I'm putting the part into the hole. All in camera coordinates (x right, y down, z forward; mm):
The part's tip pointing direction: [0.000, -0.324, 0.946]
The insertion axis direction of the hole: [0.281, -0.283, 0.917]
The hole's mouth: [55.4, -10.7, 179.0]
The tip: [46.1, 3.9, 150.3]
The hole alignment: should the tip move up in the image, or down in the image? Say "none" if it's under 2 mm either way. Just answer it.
Up
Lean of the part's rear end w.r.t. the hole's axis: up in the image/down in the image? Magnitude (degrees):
Down, 2°
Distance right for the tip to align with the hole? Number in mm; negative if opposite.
0.0
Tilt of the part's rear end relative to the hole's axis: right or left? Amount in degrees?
Right, 16°
